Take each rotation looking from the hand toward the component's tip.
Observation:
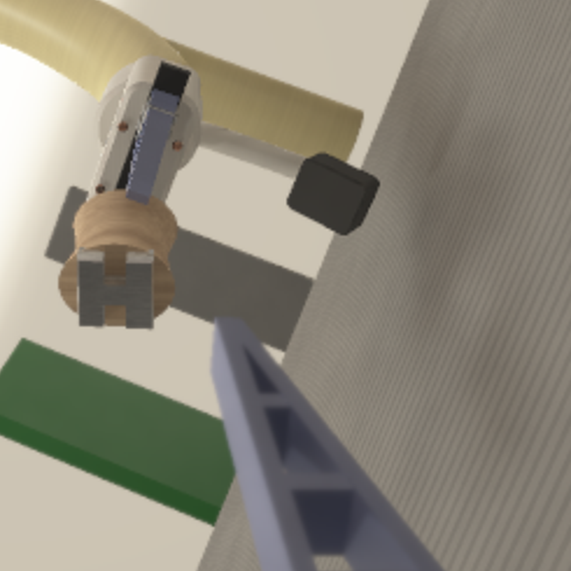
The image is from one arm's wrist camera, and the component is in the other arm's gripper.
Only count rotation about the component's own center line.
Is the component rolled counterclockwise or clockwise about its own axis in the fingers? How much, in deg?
clockwise, 19 degrees
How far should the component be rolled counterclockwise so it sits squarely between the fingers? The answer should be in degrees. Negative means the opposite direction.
19
